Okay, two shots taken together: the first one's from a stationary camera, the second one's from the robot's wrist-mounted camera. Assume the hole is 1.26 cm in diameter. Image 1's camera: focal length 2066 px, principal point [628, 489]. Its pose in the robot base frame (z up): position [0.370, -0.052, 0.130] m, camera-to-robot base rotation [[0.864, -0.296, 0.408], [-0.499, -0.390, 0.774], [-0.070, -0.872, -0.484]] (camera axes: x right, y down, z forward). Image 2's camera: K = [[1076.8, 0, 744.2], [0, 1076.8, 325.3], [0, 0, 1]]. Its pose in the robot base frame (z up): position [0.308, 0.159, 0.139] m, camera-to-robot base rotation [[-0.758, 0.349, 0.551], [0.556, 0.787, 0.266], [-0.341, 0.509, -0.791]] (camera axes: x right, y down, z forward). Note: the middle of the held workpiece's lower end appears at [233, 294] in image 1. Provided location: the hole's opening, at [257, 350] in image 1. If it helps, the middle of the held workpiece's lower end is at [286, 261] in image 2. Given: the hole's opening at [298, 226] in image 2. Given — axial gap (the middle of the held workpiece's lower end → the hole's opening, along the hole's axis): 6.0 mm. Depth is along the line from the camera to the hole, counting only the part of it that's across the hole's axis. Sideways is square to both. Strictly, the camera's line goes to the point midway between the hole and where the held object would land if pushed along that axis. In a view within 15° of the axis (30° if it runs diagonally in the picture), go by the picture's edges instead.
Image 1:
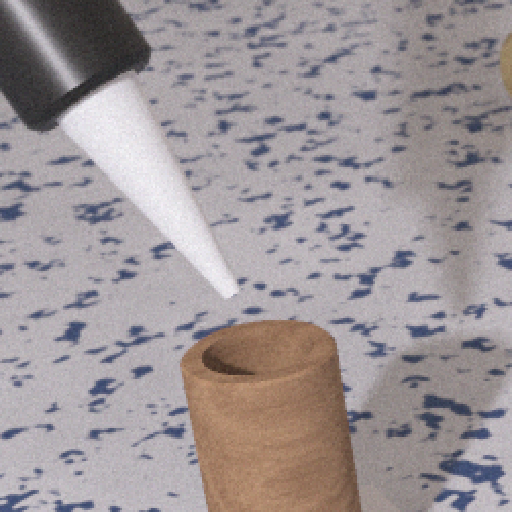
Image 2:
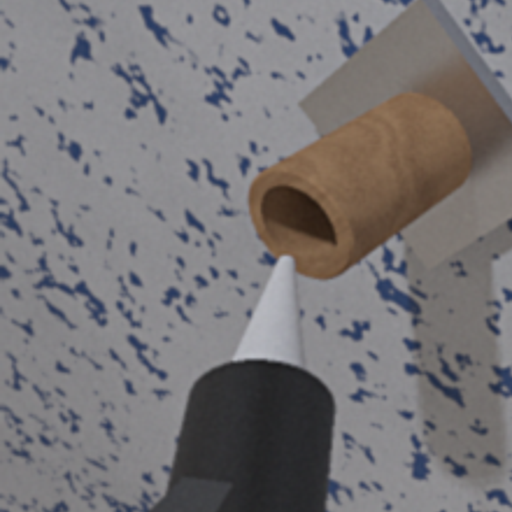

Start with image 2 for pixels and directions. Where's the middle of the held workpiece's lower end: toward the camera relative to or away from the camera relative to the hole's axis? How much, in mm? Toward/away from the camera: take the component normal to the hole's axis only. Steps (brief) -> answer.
Image 2: tip at [286, 261], hole at [298, 226]
Image 1: tip at [233, 294], hole at [257, 350]
Let g be the gap along the axis, d the offset away from image 2's camera, and s the offset downward in image 2
s ≈ 3.0 mm
In image 2 it looks 4.1 mm out along the axis: 0.77 g + 0.64 d - 0.01 s = 4.1
In image 1 it looks -1.6 mm across the axis (right is positive): 0.96 d - 0.26 s = -1.6
Solving: g = 6.1 mm, d = -0.9 mm
=> 0.9 mm toward

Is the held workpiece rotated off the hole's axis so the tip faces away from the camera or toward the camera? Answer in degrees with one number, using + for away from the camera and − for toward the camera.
21

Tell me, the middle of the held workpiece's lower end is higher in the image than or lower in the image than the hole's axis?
Lower

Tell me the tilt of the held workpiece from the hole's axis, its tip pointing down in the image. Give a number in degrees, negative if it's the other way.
-26

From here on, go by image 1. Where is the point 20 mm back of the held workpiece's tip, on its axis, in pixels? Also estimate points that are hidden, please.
[127, 142]

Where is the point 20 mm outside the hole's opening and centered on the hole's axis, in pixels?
[228, 182]

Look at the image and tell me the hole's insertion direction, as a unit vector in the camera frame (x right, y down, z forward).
[0.07, 0.87, 0.48]

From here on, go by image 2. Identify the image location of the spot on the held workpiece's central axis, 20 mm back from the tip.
[270, 365]

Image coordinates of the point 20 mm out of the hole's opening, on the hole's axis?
[191, 295]

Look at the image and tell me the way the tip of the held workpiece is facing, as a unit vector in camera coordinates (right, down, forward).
[-0.20, -0.68, 0.71]

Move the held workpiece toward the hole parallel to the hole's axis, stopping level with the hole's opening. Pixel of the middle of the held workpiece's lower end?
[315, 242]

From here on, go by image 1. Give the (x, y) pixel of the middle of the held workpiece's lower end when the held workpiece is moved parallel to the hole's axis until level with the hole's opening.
[242, 343]

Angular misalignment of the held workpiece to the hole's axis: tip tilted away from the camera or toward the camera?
Toward

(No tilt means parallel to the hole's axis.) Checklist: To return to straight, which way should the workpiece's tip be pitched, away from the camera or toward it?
The tip should be pitched 23° away from the camera.
